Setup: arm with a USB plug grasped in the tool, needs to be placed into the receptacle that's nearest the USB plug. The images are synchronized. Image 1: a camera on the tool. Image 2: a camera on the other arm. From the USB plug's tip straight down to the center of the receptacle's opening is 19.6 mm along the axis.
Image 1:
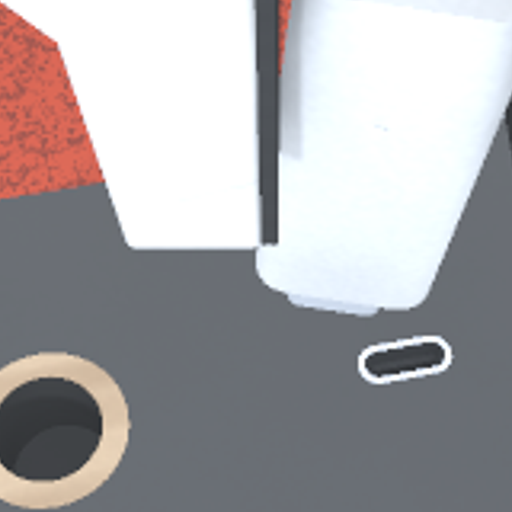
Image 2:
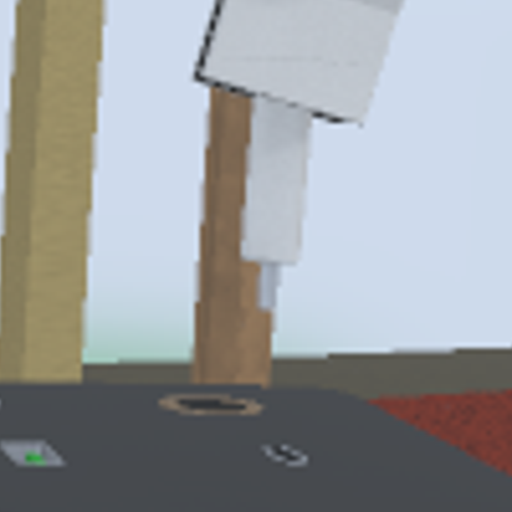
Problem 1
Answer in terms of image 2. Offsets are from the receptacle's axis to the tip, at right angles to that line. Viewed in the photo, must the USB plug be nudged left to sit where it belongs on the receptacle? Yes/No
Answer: No

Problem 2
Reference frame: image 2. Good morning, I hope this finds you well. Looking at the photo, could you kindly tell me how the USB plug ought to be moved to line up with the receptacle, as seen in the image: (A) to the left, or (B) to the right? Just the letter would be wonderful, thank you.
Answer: B

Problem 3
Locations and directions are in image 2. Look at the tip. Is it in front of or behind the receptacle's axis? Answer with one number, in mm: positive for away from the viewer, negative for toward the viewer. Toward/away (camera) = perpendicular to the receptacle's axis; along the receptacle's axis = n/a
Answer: 9

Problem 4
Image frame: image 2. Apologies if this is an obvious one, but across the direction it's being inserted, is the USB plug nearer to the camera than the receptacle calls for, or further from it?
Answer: further

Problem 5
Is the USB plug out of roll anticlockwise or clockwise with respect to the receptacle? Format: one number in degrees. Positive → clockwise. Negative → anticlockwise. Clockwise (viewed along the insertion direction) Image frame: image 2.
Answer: 20

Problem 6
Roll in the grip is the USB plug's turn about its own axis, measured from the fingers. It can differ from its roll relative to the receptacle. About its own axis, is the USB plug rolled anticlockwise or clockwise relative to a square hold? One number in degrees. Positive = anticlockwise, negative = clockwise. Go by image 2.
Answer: -7

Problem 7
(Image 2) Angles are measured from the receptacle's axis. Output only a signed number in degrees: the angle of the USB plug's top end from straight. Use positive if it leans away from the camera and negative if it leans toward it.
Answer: -3

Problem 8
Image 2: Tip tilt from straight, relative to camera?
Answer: 3° away from the camera.
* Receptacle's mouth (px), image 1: (405, 359)
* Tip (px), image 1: (333, 299)
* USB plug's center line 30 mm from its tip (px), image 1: (389, 93)
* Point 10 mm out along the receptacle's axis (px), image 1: (418, 317)
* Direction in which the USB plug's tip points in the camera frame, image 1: [-0.09, 0.49, 0.87]
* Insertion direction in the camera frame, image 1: [-0.04, 0.48, 0.88]
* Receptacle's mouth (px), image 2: (285, 455)
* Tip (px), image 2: (267, 305)
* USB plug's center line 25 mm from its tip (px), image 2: (281, 129)
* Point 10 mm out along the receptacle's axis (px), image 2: (289, 384)
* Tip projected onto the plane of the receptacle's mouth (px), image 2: (258, 441)
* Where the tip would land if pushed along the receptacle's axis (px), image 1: (318, 384)
